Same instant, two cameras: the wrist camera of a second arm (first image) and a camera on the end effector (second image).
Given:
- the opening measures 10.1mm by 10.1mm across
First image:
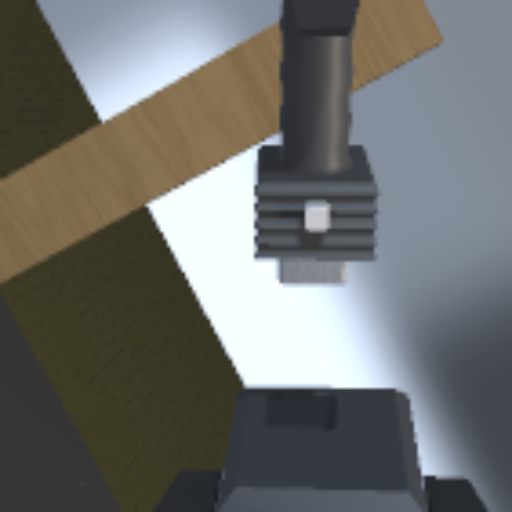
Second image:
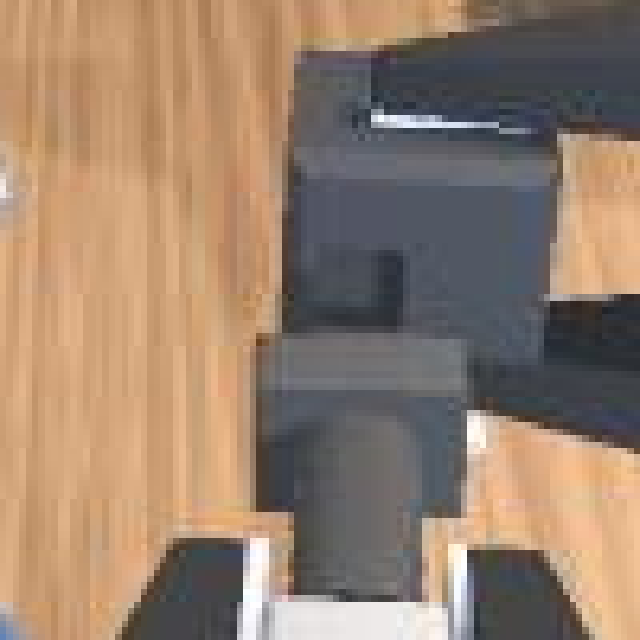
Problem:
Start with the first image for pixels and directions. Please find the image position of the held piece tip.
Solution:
(311, 272)
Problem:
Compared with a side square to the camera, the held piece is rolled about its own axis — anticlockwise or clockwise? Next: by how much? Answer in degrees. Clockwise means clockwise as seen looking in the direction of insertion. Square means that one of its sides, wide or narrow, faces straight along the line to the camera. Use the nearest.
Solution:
anticlockwise, 2°
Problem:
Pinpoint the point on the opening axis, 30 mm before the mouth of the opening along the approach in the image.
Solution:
(299, 209)
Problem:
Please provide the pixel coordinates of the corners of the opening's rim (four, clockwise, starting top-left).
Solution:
(266, 391), (335, 392), (336, 429), (262, 427)
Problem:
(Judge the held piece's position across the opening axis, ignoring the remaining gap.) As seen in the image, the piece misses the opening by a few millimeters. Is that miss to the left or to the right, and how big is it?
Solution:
To the right, 1.6 mm
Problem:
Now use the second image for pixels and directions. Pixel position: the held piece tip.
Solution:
(359, 374)
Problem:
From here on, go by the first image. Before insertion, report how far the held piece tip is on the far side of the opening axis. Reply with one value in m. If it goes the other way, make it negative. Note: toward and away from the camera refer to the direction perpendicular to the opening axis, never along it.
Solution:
-0.0003
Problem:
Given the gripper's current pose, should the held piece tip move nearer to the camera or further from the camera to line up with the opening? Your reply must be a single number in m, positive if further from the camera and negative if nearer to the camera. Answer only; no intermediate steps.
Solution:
+0.0003
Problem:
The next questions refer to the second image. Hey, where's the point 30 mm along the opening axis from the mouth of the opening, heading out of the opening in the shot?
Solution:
(355, 435)
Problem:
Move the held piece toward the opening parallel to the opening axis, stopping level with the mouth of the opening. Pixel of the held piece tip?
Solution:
(361, 277)
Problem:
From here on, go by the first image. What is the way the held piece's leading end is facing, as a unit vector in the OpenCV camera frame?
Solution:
[0.01, 0.92, 0.38]
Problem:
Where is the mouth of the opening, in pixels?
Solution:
(299, 409)
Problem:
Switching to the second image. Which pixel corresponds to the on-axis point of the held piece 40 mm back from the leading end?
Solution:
(356, 623)
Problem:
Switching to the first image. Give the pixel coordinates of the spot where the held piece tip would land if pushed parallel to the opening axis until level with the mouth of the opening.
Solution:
(311, 410)
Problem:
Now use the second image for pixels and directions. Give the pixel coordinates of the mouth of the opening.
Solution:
(358, 290)
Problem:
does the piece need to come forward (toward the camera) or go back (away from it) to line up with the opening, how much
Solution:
back, 1.6 mm
